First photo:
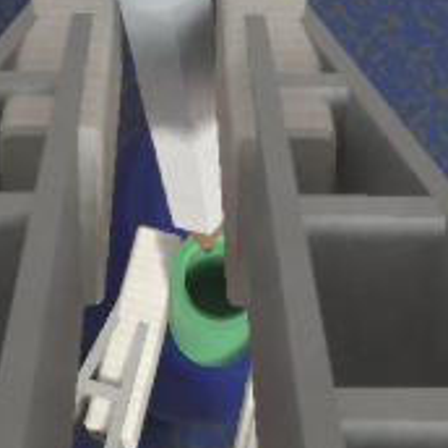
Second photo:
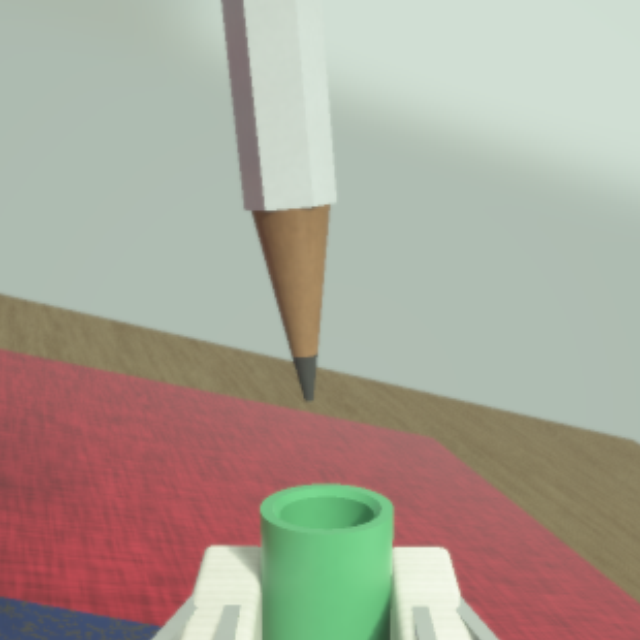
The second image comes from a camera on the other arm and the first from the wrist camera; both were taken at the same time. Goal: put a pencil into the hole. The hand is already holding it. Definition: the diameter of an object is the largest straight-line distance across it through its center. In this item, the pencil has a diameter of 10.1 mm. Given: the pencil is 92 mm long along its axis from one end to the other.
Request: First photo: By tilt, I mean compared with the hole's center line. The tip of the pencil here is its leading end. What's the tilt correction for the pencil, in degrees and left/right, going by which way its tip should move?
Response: 5° left
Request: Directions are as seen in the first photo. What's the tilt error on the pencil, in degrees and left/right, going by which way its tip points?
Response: 5° right
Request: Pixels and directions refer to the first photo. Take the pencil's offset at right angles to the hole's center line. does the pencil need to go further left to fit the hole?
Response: no
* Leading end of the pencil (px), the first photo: (209, 250)
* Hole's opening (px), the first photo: (219, 277)
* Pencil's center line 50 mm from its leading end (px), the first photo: (184, 114)
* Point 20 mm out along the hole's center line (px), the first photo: (225, 236)
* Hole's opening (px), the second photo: (326, 507)
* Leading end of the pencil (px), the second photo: (309, 400)
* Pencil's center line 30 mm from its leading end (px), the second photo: (283, 127)
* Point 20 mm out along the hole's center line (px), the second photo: (327, 344)
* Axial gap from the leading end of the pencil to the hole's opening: 1.35 cm
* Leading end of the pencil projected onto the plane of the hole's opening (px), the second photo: (309, 508)
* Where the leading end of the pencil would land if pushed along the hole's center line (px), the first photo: (206, 276)
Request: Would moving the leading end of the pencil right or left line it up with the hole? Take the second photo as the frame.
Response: Right
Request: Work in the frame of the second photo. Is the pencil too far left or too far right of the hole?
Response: left
